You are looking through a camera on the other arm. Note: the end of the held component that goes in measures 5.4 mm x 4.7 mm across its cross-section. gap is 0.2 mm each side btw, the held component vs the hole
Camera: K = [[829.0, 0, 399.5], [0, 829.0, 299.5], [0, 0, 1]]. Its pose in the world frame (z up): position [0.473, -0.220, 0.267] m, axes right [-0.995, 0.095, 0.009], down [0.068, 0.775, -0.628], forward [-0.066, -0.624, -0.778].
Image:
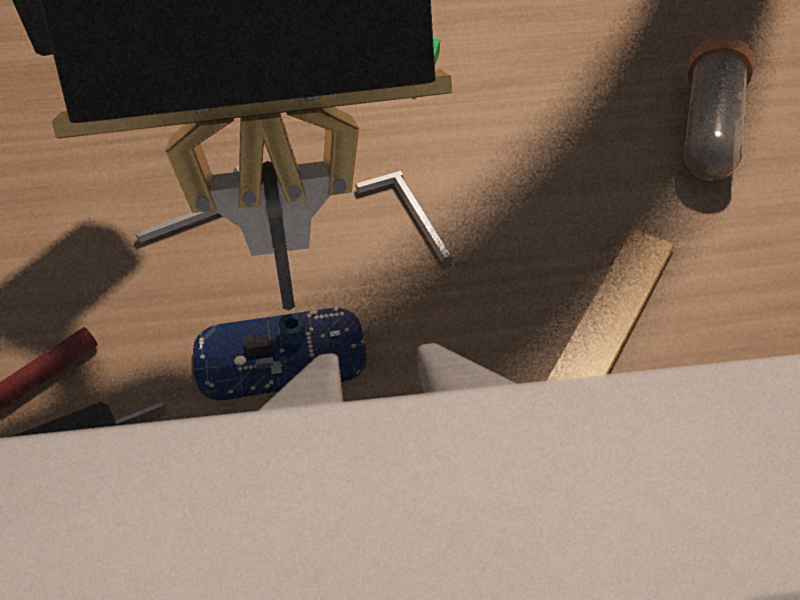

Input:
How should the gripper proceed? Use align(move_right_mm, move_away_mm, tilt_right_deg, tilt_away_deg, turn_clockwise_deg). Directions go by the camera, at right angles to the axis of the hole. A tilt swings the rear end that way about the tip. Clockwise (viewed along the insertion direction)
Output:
align(0.0, -6.1, 0, 2, 0)
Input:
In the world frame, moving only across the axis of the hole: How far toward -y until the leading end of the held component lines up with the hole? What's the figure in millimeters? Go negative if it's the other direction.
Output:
-6.0
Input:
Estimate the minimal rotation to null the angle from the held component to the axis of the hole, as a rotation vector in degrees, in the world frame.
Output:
[2, 0, 0]
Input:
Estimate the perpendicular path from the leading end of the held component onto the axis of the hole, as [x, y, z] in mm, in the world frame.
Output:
[-0.7, 6.0, 0.0]
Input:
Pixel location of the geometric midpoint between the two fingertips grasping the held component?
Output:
[279, 242]
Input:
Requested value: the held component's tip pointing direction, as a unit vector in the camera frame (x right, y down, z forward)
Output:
[-0.02, 0.59, 0.80]
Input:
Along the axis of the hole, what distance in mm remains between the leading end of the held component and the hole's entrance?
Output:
3.6 mm
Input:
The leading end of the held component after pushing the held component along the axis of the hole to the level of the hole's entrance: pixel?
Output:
[289, 311]
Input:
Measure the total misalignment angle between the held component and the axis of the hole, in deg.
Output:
2 degrees
